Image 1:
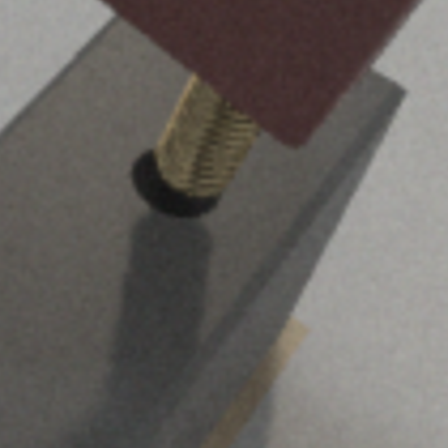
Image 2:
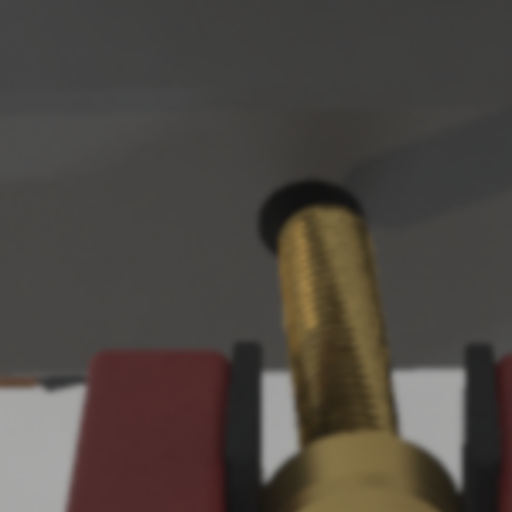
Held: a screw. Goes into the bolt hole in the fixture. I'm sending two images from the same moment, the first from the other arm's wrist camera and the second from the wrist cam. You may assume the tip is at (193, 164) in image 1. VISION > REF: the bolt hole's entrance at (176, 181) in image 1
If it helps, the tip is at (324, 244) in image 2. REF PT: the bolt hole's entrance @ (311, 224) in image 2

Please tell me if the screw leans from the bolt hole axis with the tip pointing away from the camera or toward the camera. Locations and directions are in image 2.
away
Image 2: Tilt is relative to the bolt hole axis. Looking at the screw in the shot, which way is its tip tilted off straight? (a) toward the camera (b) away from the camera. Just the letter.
b
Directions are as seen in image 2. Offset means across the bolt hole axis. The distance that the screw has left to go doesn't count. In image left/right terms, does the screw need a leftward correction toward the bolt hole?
Yes
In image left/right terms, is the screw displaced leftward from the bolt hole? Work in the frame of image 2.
No
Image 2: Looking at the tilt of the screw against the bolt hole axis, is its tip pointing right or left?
left
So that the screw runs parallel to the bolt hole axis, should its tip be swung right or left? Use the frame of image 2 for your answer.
right
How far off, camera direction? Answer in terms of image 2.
1 mm too close to the camera.
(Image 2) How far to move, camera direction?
1 mm away from the camera.
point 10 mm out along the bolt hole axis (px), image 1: (203, 111)
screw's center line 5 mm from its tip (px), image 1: (210, 134)
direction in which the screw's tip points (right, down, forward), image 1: [-0.25, 0.46, 0.85]
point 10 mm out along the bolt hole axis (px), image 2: (309, 296)
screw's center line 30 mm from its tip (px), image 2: (350, 450)
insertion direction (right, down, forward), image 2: [0.03, -0.67, 0.75]
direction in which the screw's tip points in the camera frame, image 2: [-0.05, -0.58, 0.81]
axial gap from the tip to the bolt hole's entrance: 5 mm
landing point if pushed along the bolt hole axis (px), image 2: (325, 212)
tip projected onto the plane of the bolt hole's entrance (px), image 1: (181, 195)
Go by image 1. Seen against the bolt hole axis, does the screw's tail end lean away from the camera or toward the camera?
toward
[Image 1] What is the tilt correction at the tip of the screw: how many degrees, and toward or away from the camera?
6° toward the camera
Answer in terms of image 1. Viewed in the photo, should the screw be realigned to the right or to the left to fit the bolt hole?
Left
